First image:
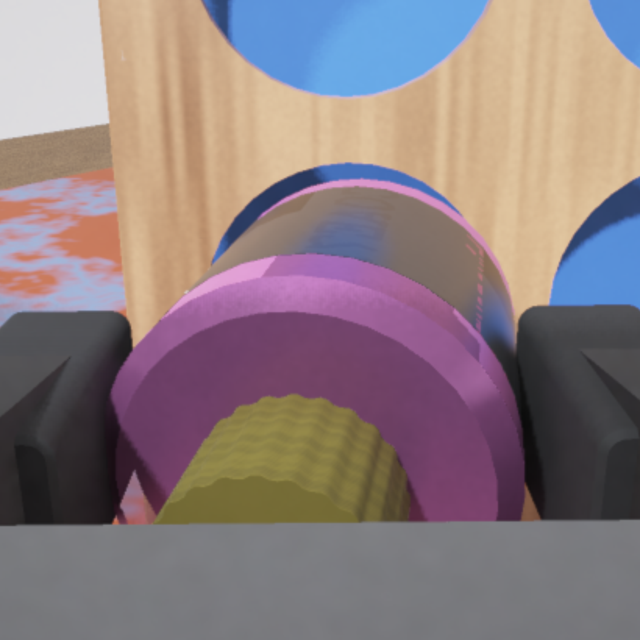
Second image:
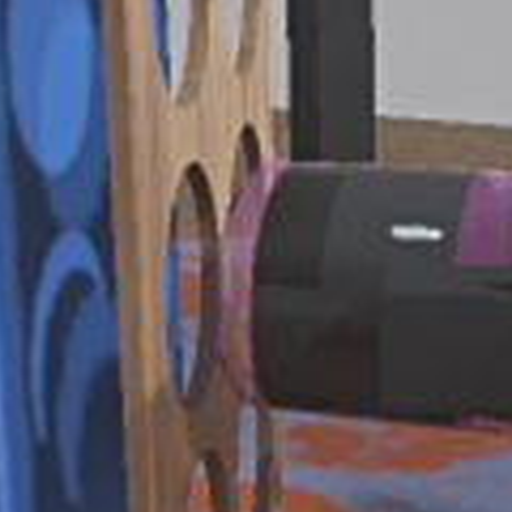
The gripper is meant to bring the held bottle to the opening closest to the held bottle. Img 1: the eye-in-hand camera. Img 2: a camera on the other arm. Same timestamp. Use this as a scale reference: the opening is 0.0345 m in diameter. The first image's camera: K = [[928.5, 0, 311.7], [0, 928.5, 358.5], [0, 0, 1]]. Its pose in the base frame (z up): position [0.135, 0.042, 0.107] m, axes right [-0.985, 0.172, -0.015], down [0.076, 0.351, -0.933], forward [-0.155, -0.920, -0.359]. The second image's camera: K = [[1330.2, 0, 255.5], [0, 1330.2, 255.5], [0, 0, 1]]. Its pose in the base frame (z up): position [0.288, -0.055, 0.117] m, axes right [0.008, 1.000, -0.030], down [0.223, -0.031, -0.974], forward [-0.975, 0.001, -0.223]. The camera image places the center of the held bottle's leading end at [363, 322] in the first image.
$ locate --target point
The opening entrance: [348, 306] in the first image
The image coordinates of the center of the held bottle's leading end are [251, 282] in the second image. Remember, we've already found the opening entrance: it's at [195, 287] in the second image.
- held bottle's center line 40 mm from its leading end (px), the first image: [295, 506]
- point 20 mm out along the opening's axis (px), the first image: [353, 366]
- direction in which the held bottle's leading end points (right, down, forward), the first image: [0.18, -0.38, 0.91]
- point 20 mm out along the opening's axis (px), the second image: [341, 289]
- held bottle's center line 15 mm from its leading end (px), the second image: [358, 291]
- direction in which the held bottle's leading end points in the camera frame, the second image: [-0.94, -0.07, 0.33]
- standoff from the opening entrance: 7.5 mm
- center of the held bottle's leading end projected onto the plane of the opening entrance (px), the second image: [197, 282]
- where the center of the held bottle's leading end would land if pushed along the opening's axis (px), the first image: [361, 302]
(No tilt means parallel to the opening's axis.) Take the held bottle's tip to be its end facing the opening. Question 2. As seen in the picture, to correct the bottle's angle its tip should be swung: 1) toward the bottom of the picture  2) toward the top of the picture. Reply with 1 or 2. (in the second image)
1
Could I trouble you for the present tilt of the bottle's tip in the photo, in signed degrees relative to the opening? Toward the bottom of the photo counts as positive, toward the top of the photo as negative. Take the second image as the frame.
-4°
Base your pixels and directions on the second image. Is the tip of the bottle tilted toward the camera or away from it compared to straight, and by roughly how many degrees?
Away from the camera, 9°
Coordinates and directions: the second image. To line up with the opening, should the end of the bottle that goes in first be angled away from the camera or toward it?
toward
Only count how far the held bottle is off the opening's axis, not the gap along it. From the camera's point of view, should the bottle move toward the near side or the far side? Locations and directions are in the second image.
Toward the near side.
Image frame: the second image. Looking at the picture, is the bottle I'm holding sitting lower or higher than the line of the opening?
higher
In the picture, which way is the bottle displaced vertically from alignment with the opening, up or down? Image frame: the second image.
Up
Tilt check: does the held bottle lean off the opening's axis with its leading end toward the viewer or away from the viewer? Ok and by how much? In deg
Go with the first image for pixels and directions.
0 degrees
